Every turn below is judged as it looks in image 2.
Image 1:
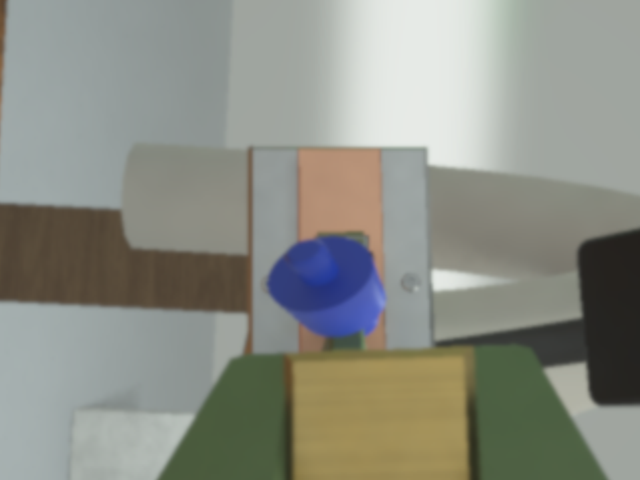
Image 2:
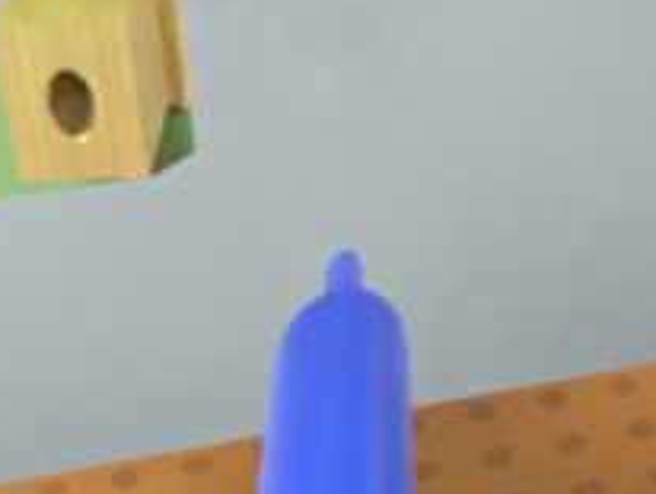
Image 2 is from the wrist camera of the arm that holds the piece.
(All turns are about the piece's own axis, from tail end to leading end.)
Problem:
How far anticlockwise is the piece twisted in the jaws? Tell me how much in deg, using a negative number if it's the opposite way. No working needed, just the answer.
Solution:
-16
